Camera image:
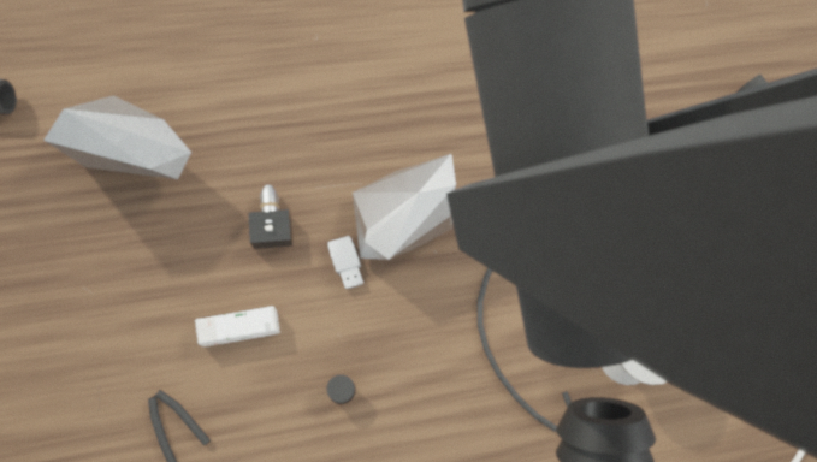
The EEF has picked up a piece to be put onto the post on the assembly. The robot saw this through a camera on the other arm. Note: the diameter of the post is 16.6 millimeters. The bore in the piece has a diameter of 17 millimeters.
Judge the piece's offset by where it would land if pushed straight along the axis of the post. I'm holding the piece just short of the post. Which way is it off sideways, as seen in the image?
Left.
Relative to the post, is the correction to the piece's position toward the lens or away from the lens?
Away from the lens
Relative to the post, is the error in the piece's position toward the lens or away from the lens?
Toward the lens
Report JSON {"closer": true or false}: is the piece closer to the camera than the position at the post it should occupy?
{"closer": true}
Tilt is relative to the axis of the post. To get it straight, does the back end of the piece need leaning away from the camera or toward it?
Away from the camera
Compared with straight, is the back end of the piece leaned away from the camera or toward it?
Toward the camera
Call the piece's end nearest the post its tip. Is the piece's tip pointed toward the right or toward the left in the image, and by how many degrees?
Toward the right, 9°
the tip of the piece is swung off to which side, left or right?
right
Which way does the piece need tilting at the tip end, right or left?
Left
